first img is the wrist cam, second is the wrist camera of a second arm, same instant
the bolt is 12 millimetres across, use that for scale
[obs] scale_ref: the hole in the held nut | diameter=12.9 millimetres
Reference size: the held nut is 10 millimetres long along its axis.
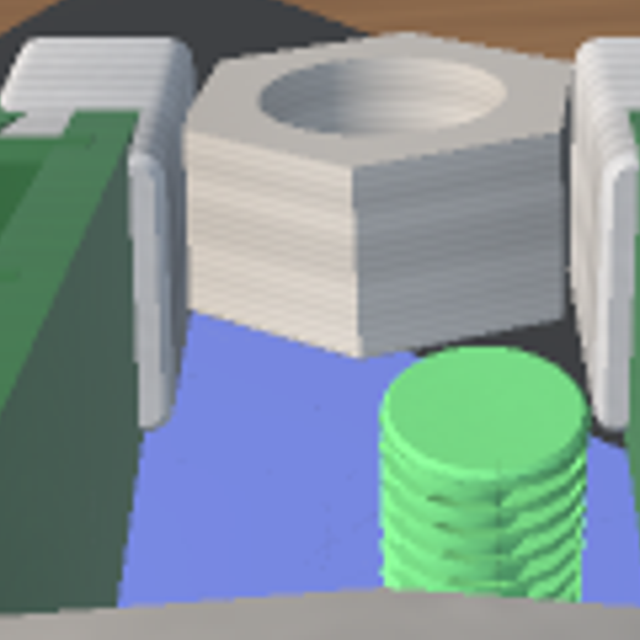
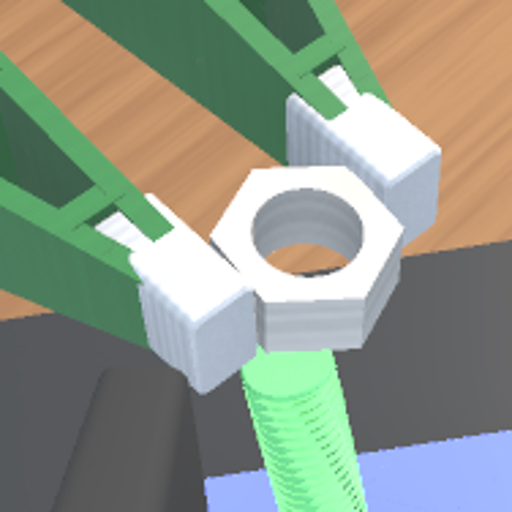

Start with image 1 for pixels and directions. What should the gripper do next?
Swing the held nut's upper end 13° toward the viewer, pivoting on its lower end. Move the held nut 5 mm to the right. Then slide it straight on.
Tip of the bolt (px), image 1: x=485, y=406
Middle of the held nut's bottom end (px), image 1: x=388, y=275
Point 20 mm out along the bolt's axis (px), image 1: x=492, y=100
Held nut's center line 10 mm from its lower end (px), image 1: x=381, y=98
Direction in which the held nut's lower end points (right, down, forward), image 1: [0.03, 0.93, 0.36]
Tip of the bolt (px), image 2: x=286, y=362
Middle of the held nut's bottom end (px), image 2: x=306, y=286
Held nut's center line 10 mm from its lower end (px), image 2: x=307, y=233
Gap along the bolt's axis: 9 mm
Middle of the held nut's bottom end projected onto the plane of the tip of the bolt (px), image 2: x=318, y=338
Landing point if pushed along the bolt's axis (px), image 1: x=389, y=407

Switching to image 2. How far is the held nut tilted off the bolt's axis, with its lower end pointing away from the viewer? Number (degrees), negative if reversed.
11

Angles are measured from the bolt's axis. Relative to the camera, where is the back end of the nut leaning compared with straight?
Toward the camera
